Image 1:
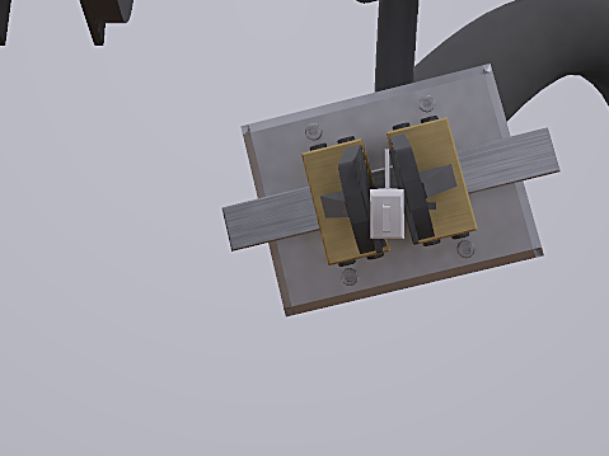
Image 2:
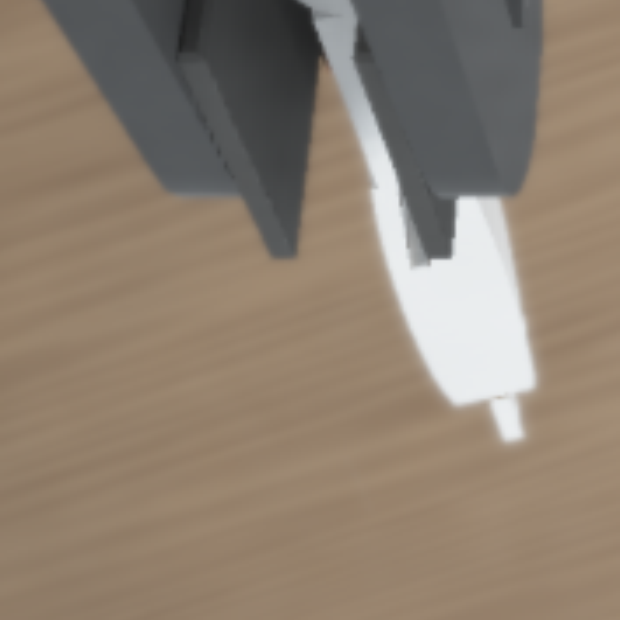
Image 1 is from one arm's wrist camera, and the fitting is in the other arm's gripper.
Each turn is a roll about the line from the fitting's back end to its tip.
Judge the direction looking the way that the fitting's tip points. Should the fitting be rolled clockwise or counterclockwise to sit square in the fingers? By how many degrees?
14° clockwise
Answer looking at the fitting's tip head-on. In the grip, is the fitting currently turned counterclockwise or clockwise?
clockwise
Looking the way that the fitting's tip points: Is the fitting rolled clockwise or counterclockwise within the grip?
counterclockwise
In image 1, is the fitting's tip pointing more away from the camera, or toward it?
toward
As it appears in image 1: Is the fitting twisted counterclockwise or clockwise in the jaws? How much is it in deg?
14° clockwise
